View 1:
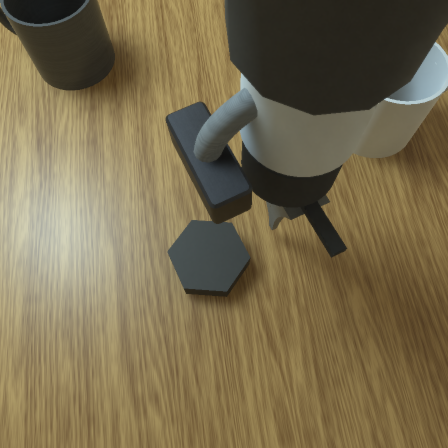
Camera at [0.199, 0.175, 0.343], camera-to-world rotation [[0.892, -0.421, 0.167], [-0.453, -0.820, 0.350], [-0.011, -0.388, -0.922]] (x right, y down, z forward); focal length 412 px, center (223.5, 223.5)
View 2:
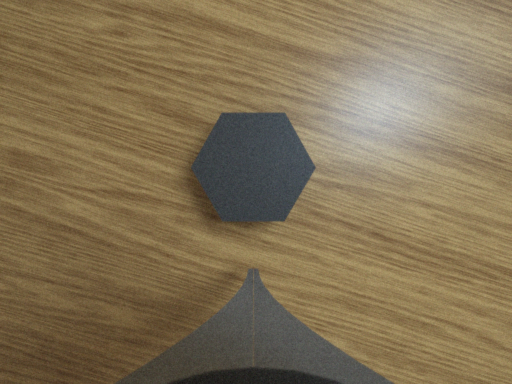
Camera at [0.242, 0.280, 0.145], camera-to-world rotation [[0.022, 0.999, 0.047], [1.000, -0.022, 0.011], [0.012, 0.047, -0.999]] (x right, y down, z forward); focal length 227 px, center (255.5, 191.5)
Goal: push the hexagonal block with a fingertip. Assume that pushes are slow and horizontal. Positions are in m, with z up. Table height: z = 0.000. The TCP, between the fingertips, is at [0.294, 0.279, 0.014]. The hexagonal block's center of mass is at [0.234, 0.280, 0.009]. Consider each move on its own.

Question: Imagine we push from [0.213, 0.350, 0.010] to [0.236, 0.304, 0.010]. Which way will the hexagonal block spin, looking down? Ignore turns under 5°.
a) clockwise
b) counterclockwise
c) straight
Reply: a

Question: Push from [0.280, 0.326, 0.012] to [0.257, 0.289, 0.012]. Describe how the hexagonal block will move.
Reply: It slides, and turns clockwise by about 10° (seen from above).

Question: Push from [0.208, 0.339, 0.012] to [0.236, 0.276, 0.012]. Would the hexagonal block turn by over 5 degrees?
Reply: No

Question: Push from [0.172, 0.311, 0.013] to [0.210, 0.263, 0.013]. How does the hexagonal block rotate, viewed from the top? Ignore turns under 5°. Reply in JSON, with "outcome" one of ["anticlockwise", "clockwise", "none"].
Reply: {"outcome": "anticlockwise"}

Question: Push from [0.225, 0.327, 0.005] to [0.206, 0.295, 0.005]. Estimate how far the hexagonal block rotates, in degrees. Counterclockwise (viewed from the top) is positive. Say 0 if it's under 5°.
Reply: 14

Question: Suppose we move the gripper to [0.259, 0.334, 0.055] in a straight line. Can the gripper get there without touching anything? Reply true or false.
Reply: true

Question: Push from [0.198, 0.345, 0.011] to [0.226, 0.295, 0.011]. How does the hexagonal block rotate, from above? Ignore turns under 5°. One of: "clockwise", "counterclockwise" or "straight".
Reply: straight

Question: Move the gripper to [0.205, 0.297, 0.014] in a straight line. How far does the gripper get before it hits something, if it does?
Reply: About 0.030 m

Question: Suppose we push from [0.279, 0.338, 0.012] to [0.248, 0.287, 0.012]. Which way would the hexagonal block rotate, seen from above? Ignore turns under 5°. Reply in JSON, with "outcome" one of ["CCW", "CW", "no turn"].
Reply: {"outcome": "CW"}

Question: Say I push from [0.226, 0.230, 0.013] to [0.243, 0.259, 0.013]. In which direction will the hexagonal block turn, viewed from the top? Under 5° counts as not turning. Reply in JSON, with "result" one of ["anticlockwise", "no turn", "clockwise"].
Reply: {"result": "anticlockwise"}

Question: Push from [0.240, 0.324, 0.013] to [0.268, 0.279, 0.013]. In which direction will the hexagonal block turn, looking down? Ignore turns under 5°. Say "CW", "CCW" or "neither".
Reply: CW
